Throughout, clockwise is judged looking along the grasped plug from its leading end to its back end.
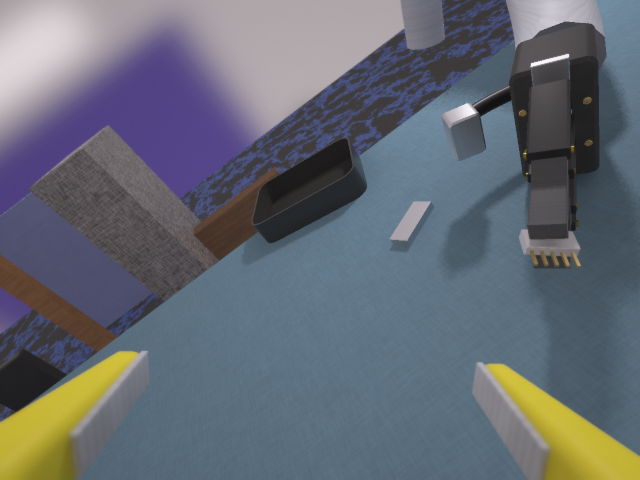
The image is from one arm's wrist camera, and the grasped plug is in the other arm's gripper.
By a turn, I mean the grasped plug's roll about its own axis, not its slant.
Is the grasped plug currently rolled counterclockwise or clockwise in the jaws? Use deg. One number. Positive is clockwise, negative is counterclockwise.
20

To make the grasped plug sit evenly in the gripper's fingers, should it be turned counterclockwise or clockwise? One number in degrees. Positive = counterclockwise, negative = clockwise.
20
